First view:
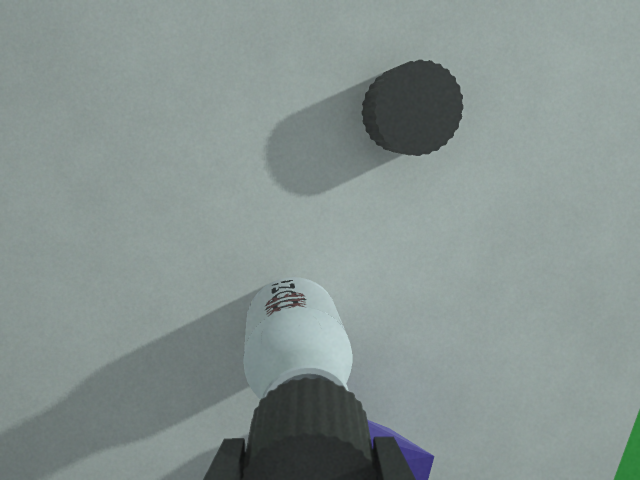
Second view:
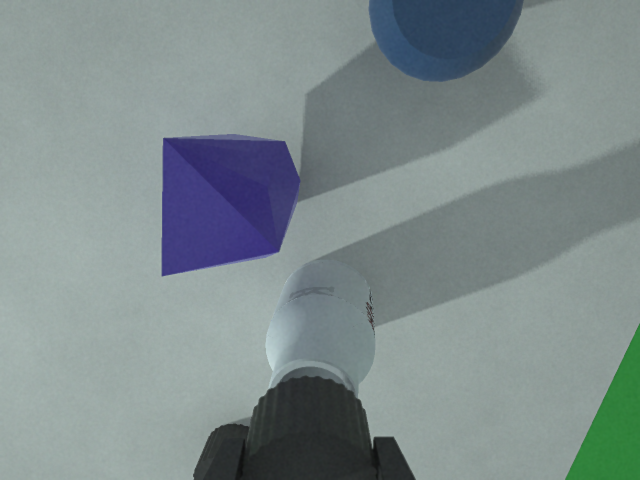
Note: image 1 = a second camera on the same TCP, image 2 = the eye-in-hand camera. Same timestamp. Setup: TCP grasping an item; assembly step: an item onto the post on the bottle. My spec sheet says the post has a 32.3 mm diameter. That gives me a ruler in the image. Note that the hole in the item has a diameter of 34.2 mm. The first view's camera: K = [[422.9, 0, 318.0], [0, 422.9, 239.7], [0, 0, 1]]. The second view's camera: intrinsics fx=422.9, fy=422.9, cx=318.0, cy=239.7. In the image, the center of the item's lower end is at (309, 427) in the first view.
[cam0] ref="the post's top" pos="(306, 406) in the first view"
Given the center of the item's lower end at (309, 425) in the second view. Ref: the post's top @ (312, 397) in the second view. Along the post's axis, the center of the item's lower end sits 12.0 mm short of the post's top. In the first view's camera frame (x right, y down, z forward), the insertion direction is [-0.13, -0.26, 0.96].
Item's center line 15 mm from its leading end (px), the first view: (309, 464)
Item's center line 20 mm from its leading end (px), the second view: (309, 476)
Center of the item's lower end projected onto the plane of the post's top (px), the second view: (312, 399)
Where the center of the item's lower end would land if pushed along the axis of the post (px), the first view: (305, 404)
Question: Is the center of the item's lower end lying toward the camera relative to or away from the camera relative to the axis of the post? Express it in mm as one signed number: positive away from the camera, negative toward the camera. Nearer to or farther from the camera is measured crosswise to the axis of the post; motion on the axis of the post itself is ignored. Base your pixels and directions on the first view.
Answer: -1.0
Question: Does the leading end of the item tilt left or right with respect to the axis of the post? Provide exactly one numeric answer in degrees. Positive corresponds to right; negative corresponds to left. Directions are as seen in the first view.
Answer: 7
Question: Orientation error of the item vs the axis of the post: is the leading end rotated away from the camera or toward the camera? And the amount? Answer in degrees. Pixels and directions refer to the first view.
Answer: Toward, 2 deg
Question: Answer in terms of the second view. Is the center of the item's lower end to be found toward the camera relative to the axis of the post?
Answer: No
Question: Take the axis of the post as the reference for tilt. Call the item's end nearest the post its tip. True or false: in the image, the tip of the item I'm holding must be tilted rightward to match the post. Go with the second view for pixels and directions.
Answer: True
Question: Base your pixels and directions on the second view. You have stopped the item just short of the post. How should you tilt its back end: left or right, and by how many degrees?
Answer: Left, 6°
